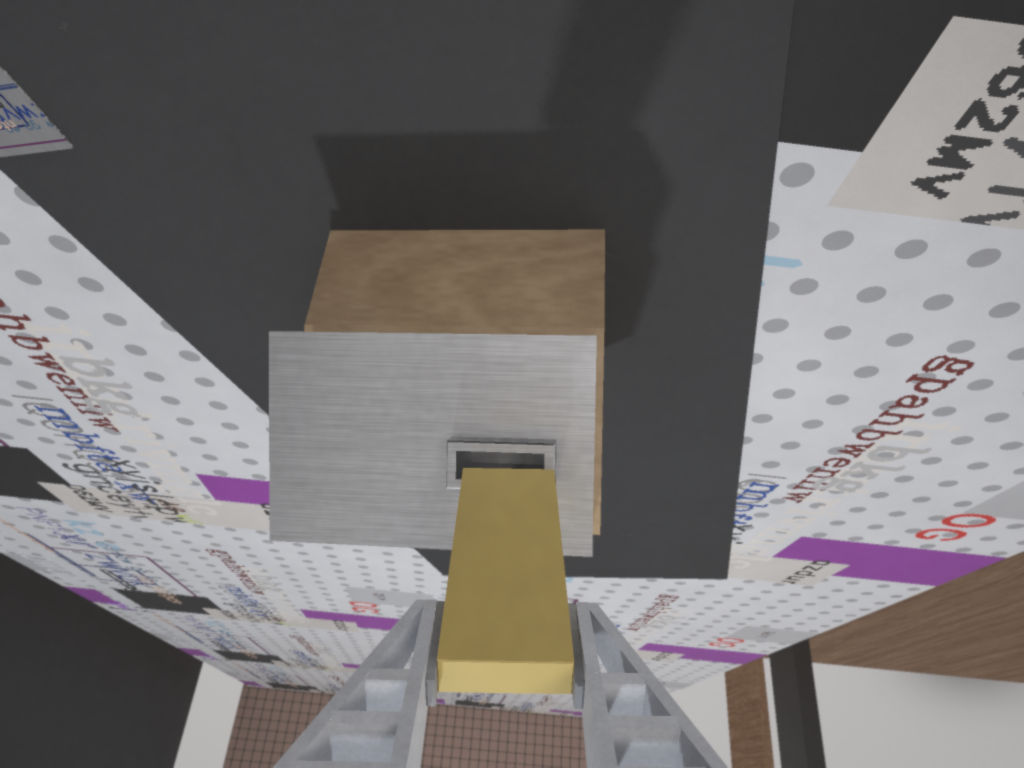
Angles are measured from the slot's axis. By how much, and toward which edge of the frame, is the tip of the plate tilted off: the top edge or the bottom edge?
19° toward the top edge
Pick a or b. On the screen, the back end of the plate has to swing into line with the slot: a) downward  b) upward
b
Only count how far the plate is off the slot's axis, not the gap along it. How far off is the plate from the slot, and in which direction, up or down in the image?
2 mm down
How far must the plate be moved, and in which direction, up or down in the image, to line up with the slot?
2 mm up
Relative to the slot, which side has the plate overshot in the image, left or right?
Right
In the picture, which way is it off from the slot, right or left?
right
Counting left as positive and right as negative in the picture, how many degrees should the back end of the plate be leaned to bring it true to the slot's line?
6°
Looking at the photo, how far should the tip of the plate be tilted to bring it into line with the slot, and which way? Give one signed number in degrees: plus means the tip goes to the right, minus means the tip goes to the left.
6°
